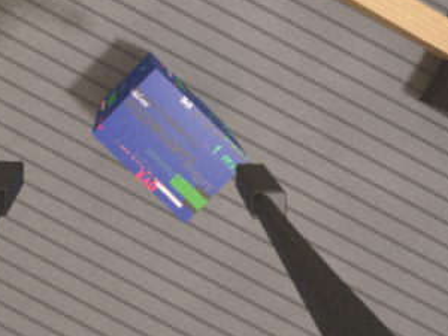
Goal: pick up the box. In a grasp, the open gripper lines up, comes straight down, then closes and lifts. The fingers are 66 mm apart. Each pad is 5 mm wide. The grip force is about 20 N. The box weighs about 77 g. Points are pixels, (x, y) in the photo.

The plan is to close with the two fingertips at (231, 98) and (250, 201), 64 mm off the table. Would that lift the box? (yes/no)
no
